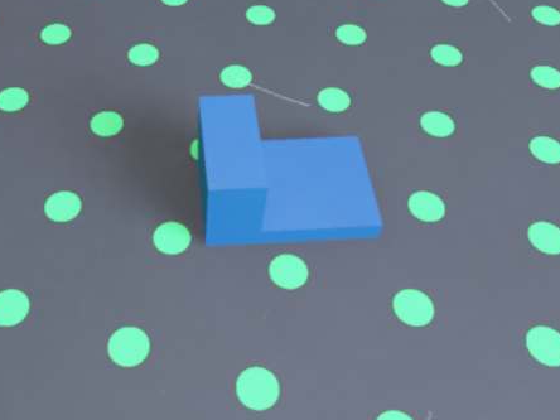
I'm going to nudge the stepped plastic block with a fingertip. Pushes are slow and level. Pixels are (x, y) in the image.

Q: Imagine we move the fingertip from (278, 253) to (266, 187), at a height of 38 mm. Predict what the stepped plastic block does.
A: It slides along with almost no turn.
